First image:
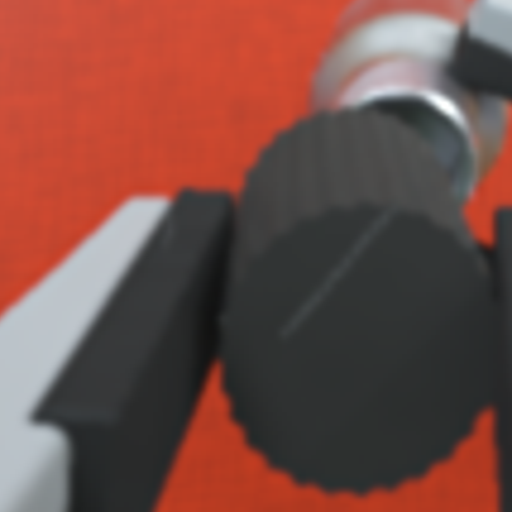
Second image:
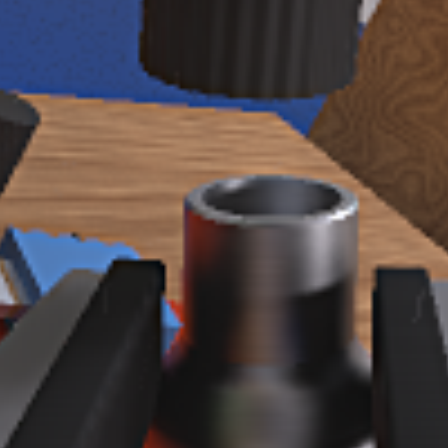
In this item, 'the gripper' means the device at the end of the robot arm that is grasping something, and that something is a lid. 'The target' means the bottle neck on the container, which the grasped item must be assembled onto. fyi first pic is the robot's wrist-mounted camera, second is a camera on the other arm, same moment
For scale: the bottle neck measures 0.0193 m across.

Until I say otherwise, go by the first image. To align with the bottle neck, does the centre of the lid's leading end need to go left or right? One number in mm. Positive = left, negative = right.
-5

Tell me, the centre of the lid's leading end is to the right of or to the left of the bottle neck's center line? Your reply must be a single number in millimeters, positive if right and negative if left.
-5

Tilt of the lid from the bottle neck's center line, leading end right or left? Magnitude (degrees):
Left, 8°

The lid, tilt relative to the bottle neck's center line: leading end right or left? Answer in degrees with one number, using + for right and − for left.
-8

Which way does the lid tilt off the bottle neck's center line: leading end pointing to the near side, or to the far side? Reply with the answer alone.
Far side

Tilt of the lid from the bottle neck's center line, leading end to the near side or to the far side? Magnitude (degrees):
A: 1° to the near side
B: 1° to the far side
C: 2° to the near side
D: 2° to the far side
D

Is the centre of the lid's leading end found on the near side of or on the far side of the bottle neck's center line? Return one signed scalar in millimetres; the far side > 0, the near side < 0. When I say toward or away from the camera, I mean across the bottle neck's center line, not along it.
2

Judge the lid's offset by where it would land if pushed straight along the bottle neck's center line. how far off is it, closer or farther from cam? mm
farther, 2 mm

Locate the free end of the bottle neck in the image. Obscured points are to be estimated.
(400, 166)

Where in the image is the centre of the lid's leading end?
(345, 217)

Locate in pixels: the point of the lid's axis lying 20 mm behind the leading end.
(355, 294)

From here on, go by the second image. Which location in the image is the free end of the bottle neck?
(271, 196)

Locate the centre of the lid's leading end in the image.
(247, 65)

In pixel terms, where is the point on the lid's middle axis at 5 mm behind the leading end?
(250, 23)

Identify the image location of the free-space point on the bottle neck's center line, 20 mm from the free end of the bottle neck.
(275, 15)

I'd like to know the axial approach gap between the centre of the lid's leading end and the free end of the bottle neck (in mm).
14 mm

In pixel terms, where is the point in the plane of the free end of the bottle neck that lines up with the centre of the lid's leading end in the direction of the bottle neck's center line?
(244, 184)

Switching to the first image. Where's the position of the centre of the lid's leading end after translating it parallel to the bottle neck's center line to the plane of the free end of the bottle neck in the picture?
(355, 175)

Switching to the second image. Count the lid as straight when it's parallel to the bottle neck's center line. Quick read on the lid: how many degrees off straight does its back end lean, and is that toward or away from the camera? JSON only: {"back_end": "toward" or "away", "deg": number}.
{"back_end": "toward", "deg": 7}

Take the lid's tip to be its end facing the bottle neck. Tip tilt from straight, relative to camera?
7° away from the camera.
